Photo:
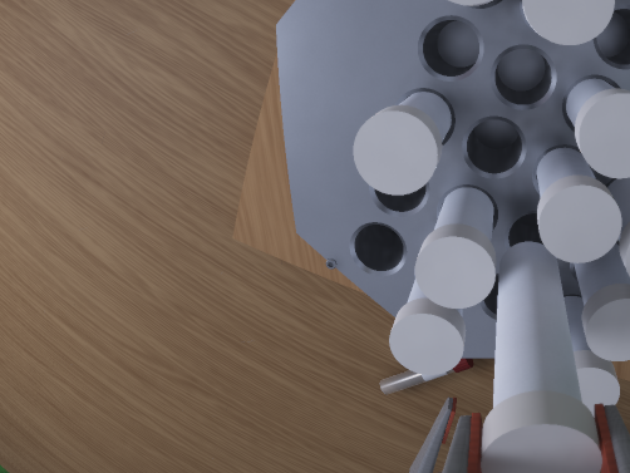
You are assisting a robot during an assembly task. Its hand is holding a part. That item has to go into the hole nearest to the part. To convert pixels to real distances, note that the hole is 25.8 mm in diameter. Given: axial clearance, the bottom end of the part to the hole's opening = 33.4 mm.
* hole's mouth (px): [534, 239]
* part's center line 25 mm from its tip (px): [530, 295]
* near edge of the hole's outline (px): [532, 214]
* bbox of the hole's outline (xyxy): [508, 214, 561, 263]
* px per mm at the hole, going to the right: 2.1
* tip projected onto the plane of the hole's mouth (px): [526, 236]
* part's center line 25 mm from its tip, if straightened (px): [530, 295]
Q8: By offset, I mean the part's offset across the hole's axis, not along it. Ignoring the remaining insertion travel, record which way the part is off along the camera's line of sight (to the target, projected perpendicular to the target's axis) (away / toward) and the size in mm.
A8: Toward, 2 mm
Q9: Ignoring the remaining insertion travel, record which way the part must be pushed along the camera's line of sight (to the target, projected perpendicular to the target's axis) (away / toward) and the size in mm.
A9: Away, 2 mm
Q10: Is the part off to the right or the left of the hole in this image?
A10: The left
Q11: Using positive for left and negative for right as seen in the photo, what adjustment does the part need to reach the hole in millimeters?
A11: -4 mm
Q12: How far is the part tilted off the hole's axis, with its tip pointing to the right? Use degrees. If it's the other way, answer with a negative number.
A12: 0.2
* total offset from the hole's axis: 0.4 cm
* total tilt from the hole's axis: 0.2°
